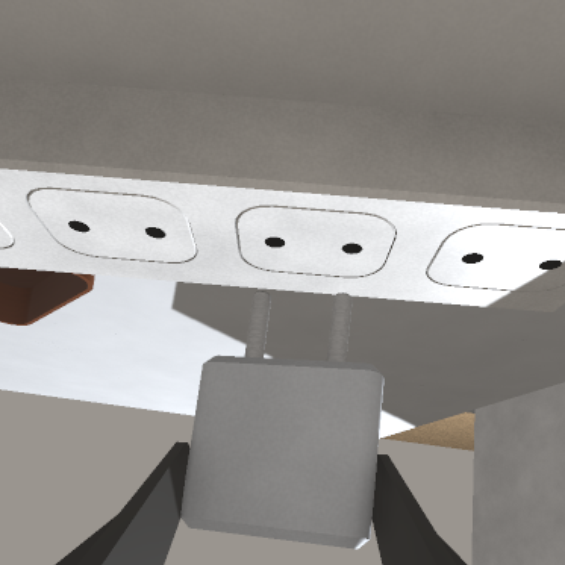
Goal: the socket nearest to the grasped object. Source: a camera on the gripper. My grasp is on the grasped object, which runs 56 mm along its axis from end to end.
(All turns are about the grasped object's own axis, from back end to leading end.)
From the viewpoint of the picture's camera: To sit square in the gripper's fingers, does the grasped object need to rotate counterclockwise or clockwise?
clockwise
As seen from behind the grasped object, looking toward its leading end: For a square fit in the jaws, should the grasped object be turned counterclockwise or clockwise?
clockwise
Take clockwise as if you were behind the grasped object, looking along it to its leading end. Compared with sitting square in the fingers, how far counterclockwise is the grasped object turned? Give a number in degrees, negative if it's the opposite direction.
12
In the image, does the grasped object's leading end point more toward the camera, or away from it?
away
